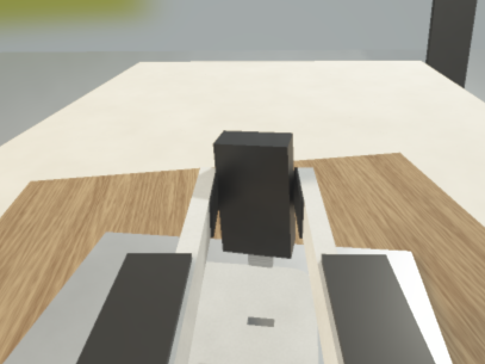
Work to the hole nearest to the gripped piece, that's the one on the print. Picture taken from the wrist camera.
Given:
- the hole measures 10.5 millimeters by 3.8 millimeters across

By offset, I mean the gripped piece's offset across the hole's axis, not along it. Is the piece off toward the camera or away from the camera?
away from the camera
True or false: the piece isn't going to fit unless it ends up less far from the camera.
True
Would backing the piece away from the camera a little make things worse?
Yes
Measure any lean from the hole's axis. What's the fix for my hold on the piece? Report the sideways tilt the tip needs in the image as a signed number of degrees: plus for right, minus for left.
-2°
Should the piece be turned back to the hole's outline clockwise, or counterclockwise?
counterclockwise
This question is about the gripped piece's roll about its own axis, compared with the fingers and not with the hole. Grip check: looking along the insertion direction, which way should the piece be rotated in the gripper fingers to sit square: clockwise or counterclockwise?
Counterclockwise
